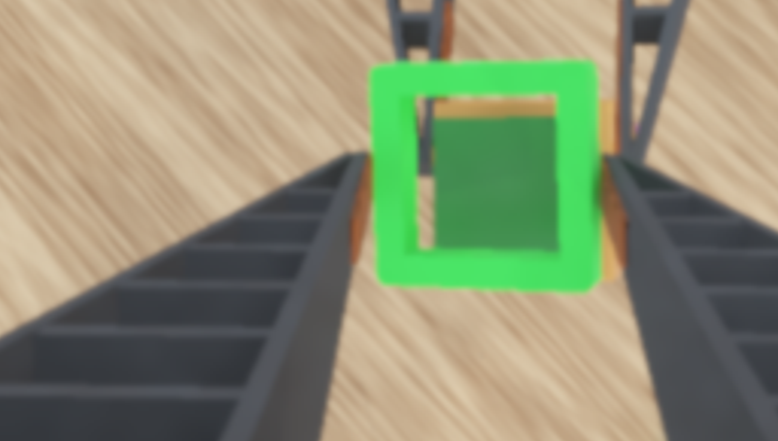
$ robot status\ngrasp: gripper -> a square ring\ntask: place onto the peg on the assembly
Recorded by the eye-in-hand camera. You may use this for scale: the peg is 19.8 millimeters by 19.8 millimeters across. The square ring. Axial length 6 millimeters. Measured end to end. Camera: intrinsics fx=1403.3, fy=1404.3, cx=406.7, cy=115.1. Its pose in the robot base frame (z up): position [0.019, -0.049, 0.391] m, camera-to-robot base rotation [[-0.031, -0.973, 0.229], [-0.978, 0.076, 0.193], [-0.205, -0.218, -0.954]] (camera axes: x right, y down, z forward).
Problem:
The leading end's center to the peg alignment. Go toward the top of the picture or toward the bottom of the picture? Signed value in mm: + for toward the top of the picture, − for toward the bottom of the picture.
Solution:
-2

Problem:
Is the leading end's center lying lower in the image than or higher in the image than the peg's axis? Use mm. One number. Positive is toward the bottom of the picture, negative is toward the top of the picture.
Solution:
-2

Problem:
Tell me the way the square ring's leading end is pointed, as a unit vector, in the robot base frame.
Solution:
[0.29, -0.16, -0.94]

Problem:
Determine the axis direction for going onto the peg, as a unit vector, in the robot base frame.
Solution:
[0.17, 0.00, -0.99]

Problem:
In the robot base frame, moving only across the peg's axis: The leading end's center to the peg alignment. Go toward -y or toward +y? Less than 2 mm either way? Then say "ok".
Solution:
ok

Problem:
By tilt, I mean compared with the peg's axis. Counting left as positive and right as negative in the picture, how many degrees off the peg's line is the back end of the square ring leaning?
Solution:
9°

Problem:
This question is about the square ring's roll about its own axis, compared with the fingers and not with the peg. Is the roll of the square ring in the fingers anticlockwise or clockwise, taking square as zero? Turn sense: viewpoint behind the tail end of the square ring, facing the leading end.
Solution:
anticlockwise

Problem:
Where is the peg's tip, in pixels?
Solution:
(505, 189)

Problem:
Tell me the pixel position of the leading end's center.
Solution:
(491, 171)

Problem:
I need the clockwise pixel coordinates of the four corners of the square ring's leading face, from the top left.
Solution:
(384, 62), (598, 58), (603, 285), (391, 277)

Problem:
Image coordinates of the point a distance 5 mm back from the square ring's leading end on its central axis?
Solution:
(479, 176)

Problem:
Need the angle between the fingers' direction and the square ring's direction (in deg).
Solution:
19 degrees

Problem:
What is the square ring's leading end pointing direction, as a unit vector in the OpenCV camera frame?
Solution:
[0.34, -0.08, 0.94]

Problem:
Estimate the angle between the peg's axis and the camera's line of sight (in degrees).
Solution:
7 degrees

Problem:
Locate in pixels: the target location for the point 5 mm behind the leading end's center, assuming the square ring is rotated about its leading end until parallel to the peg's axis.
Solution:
(485, 171)

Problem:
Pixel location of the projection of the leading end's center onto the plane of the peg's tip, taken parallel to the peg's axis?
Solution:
(502, 172)
